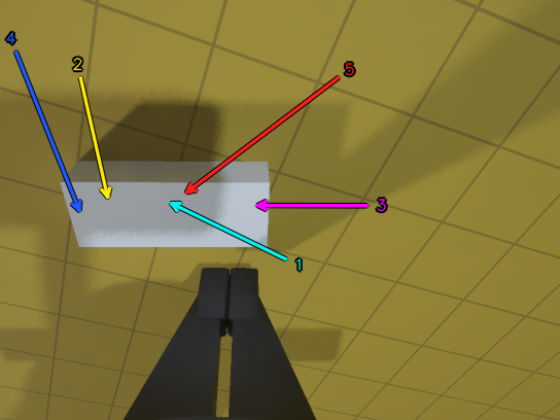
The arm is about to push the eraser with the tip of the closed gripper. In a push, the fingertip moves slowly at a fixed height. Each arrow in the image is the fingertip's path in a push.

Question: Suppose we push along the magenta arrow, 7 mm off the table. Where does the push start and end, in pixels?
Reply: From (366, 205) to (257, 205)

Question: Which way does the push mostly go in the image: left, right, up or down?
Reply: left

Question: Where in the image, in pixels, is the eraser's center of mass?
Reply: (173, 204)

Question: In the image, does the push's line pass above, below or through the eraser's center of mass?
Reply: Through it

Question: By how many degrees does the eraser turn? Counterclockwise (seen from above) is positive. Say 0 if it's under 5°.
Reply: 0
